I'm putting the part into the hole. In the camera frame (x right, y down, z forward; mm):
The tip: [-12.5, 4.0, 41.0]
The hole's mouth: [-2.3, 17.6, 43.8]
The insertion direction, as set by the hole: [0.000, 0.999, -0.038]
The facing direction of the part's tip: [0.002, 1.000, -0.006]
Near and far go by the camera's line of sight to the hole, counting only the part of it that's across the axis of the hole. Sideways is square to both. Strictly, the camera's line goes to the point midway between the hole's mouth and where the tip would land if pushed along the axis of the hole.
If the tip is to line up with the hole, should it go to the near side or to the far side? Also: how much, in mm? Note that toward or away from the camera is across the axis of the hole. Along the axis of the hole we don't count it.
1.5 mm to the far side
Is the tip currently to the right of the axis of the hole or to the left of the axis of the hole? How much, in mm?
10.6 mm left
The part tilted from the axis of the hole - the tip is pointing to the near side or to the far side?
Far side
